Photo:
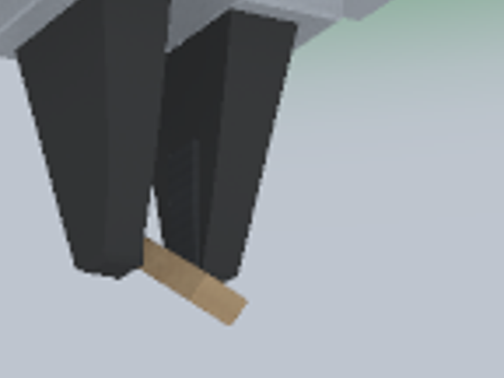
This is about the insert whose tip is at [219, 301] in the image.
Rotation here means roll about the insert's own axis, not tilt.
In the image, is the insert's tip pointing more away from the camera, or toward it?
toward

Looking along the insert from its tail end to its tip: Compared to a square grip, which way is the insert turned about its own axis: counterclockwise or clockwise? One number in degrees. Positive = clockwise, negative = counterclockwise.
-19
